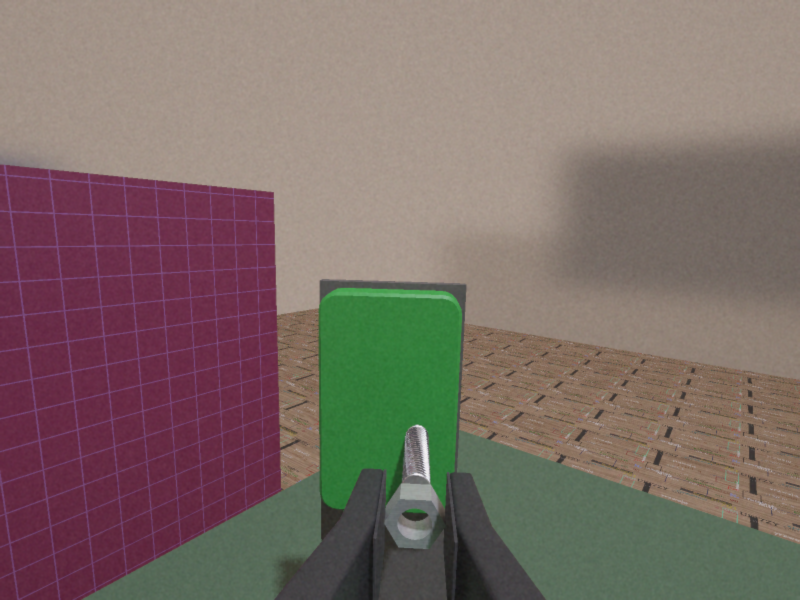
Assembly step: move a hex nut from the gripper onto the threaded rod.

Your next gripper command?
It's lined up and straight, so slide it straight on.
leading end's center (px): (415, 506)
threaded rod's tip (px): (416, 487)
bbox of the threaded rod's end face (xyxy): [402, 474, 430, 499]
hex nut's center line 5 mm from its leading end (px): (414, 519)
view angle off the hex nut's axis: 34.3°
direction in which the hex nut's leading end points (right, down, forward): [0.04, -0.17, 0.98]
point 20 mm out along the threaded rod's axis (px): (414, 537)
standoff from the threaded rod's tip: 8.6 mm
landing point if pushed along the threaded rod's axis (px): (415, 487)
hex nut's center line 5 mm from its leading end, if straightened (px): (415, 519)
